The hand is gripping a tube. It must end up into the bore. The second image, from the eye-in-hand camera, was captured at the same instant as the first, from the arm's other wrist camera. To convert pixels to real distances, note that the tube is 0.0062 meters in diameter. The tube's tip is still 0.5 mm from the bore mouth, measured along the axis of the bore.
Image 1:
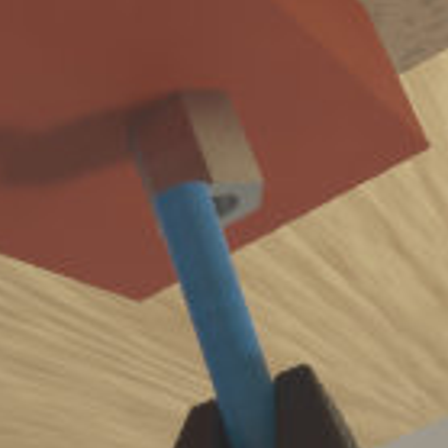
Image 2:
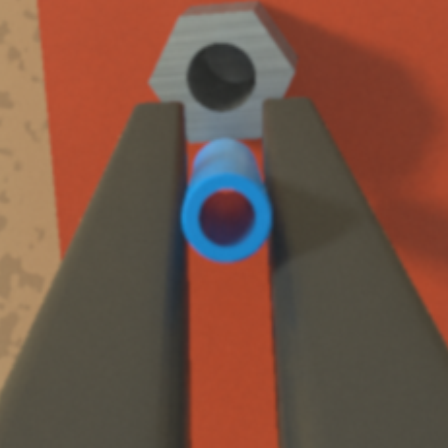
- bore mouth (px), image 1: (211,209)
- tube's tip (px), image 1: (179,193)
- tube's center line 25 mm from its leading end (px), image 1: (251,409)
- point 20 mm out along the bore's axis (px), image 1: (271,365)
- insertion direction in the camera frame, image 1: [-0.34, -0.88, 0.34]
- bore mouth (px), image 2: (221,77)
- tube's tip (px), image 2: (225,171)
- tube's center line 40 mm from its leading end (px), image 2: (226,210)
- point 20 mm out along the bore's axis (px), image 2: (205,105)
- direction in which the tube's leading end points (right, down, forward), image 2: [0.01, 0.05, 1.00]
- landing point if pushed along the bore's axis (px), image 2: (225,170)
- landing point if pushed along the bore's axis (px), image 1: (178,189)
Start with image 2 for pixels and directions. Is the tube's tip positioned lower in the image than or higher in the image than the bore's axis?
lower
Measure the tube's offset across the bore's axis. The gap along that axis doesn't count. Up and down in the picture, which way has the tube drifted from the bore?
Down
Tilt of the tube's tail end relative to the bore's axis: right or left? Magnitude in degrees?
right, 4 degrees
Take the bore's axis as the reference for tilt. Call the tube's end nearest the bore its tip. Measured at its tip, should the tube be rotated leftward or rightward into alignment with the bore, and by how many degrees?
Rightward, 4°
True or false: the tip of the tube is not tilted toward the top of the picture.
True
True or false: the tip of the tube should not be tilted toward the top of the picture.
False
